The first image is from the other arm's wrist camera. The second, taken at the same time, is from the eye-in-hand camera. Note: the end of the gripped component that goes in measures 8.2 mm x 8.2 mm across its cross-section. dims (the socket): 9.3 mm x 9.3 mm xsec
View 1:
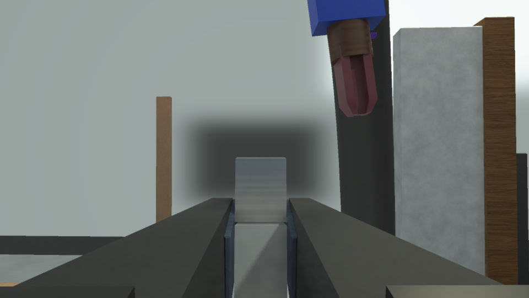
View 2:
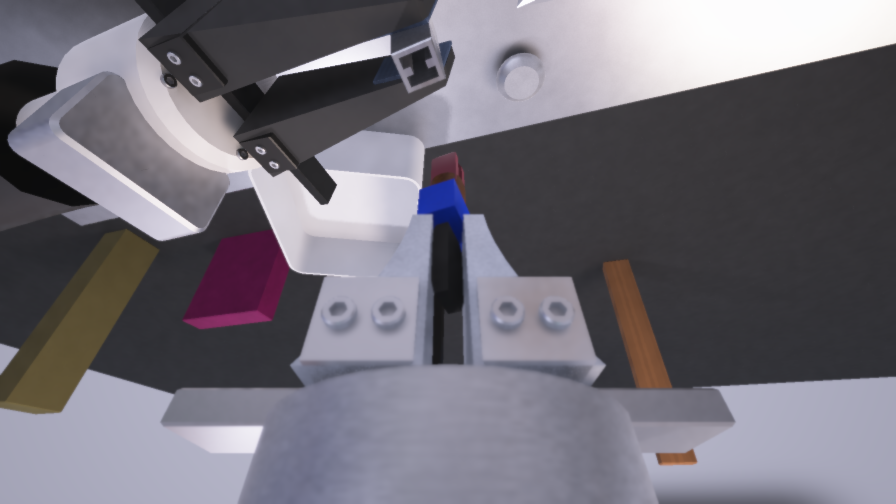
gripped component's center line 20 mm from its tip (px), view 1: (349, 42)
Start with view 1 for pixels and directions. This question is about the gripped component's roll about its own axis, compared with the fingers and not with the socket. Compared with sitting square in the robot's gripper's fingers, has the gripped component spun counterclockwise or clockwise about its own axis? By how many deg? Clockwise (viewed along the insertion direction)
20.9° counterclockwise
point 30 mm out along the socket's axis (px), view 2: (426, 124)
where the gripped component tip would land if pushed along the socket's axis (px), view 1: (361, 159)
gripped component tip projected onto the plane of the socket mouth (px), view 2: (444, 139)
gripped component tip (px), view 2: (448, 160)
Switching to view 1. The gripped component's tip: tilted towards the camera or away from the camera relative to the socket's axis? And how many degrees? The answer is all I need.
5.0° away
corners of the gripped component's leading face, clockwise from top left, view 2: (438, 157), (452, 152), (457, 164), (443, 169)
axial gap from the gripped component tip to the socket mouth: 12 mm
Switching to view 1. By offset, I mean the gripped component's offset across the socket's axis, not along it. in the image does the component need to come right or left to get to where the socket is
left
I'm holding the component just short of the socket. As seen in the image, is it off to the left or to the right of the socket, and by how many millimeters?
To the right, 26 mm
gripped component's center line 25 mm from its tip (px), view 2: (448, 209)
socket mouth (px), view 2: (419, 67)
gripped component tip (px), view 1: (359, 114)
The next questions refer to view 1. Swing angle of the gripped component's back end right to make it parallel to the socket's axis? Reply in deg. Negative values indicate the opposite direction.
6.2
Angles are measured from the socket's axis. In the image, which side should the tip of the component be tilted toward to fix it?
Left
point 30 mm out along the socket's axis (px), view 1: (260, 52)
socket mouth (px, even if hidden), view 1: (260, 159)
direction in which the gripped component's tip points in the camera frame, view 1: [0.12, 0.99, -0.07]
